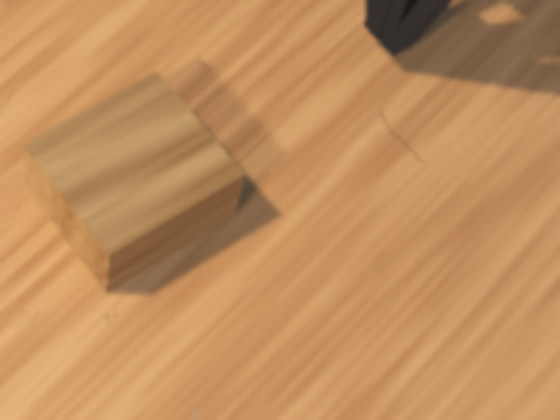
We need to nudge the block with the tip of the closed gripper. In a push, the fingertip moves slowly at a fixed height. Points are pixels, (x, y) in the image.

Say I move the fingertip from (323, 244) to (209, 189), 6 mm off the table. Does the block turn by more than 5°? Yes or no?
Yes
